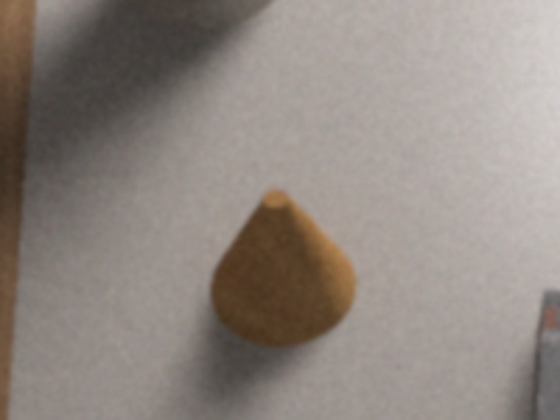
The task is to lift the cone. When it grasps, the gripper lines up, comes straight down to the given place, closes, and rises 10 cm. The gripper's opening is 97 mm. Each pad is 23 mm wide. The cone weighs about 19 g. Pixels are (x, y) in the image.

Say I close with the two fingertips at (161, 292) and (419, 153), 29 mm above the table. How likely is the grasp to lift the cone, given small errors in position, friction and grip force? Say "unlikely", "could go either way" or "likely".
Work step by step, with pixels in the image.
Way in: clear.
The fingers overlap it by 16 mm from their tips.
Width at the pads: 21 mm
Once gripped, the pads press on it about 25° from head-on.
Weight: about 19 g
Center of mass: (281, 261), 0 mm horizontally from the middle of where it's gripped
The pads can hold that.
Answer: likely
